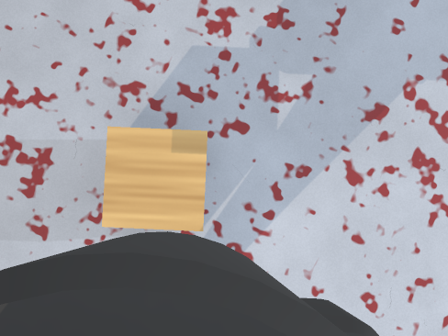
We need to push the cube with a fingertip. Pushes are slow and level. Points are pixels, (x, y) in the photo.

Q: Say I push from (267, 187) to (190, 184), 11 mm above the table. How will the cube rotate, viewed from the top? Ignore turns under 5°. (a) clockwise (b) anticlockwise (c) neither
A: c

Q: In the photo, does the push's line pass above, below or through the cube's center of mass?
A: Through it

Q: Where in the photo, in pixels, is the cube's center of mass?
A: (158, 181)

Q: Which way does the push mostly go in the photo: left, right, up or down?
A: left
